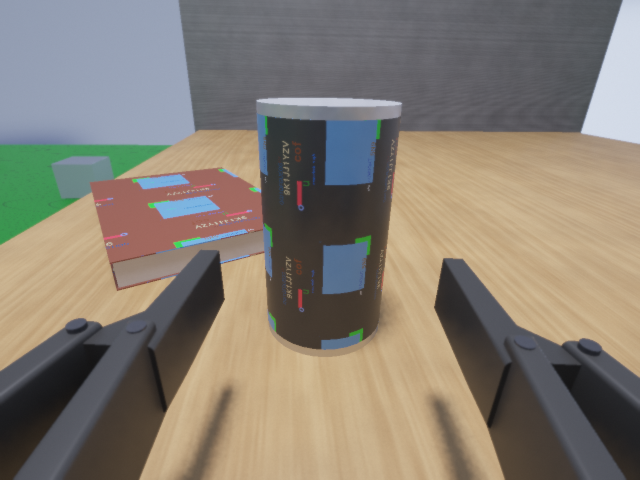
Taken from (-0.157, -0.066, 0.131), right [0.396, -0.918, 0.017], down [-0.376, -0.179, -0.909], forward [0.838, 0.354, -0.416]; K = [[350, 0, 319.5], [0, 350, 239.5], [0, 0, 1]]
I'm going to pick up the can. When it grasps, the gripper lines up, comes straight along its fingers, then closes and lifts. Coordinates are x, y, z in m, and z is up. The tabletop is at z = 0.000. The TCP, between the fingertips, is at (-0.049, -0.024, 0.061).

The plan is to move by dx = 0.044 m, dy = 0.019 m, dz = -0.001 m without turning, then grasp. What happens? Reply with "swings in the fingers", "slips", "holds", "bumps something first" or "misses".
holds
